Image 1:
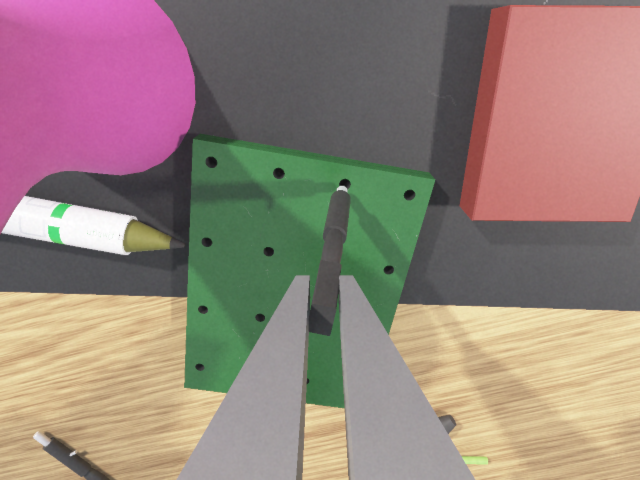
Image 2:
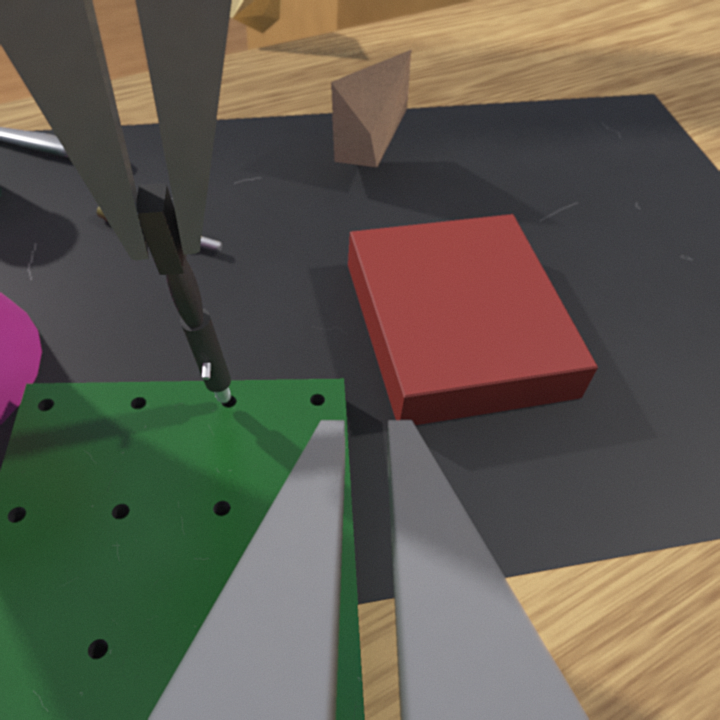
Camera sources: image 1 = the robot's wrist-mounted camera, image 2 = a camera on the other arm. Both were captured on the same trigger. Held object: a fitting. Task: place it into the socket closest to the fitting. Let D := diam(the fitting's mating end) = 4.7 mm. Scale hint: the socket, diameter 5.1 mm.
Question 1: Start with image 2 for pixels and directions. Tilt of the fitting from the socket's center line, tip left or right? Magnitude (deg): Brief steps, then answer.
Tip at [224, 397]
50 mm back along its center line: [187, 299]
If it were straight, that would be at [206, 287]
The difference has a component of 19.8 px left
At about 3.89 px/mm, that's 19.8 / 3.89 = 5.1 mm
Its rear end leans asin(5.1 / 50) = 6° that way, so its tip points right
Final answer: 6 deg right

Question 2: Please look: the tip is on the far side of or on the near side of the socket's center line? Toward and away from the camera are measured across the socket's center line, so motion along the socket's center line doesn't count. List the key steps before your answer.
Image 2: tip at [224, 397], socket at [229, 401]
Image 1: tip at [342, 190], socket at [344, 184]
Let g be the gap along the axis, d the offset away from image 2's camera, and s the offset to the right in image 2
s ≈ -1.4 mm
In image 2 it looks 1.5 mm out along the axis: 0.59 g + 0.81 d = 1.5
In image 1 it looks 2.2 mm out along the axis: 0.31 g - 0.94 d + 0.16 s = 2.2
Solving: g = 4.2 mm, d = -1.2 mm
Final answer: Near side

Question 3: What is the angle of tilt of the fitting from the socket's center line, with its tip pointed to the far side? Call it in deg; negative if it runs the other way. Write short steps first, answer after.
Tip at [224, 397]
50 mm back along its center line: [187, 299]
If it were straight, that would be at [206, 287]
The difference has a component of 8.3 px to the near side
At about 2.71 px/mm, that's 8.3 / 2.71 = 3.1 mm
Its rear end leans asin(3.1 / 50) = 4° that way, so its tip points to the far side
Final answer: 4

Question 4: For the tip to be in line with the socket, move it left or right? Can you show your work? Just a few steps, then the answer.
Tip at [224, 397], socket at [229, 401]
Gap along the axis ≈ 4.2 mm
Pushed straight in, it lands at [225, 405]
Its miss has a component of 4.3 px left
Scale that way ≈ 3.12 px/mm
Offset = 4.3 / 3.12 = 1.4 mm
Final answer: Right

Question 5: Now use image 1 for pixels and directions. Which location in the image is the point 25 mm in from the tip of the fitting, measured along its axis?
[338, 215]

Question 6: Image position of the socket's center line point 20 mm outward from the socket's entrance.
[347, 200]

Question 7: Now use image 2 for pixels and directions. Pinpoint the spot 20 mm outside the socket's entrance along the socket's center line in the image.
[223, 363]

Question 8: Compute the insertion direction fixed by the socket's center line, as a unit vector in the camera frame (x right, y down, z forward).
[-0.06, 0.63, 0.78]

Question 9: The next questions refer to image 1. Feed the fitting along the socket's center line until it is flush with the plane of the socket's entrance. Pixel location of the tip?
[341, 187]

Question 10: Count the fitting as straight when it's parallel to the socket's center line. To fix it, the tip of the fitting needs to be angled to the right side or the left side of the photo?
It needs to be angled to the left side.

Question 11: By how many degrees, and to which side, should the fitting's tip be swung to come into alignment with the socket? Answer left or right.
6 degrees, left
